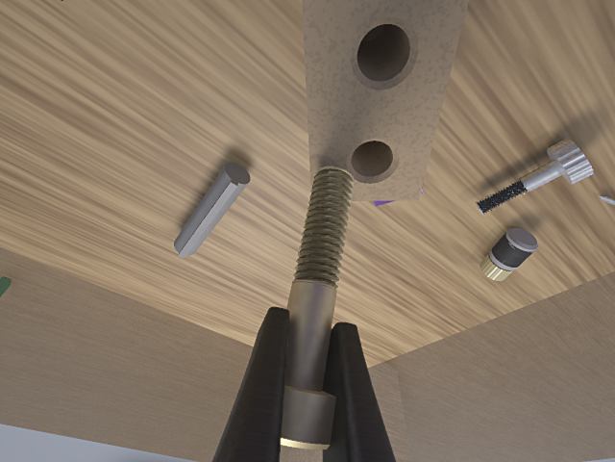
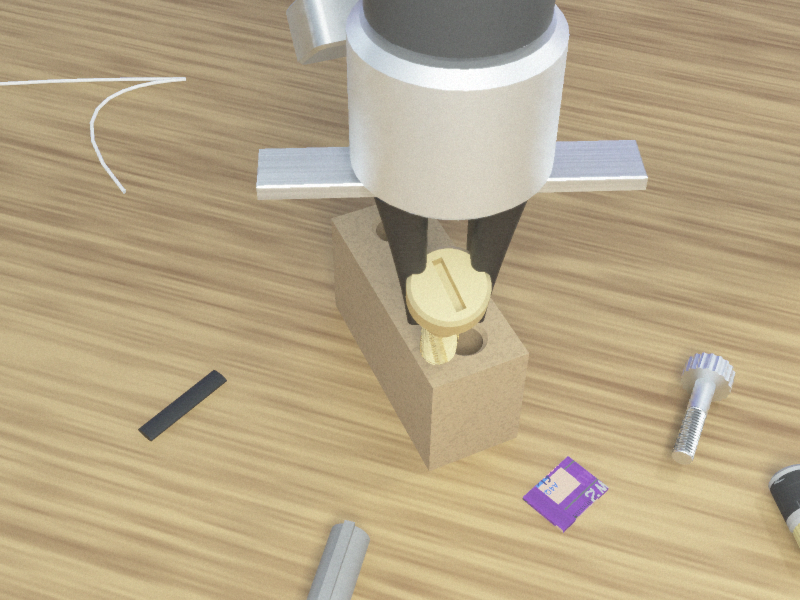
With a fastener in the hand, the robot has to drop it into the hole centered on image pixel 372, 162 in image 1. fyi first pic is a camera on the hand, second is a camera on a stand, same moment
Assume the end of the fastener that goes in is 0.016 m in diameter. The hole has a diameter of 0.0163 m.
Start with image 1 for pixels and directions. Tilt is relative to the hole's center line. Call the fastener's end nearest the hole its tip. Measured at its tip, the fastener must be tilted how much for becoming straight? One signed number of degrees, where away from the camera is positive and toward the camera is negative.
+21°

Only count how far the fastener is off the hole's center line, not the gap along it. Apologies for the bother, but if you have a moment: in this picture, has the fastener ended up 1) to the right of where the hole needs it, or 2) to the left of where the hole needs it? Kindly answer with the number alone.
2

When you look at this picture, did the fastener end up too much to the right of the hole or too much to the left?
left

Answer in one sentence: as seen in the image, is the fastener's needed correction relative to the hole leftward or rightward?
Its needed correction is rightward.

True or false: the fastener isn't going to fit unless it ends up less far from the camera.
True

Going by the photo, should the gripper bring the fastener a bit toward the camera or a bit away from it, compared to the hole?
A bit toward the camera, 1.1 mm.

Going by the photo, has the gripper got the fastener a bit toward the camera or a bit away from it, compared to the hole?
A bit away from the camera, 1.1 mm.

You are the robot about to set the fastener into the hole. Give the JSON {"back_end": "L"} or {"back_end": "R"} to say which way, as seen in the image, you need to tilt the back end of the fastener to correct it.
{"back_end": "R"}

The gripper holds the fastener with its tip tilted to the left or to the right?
The tip is tilted to the right.
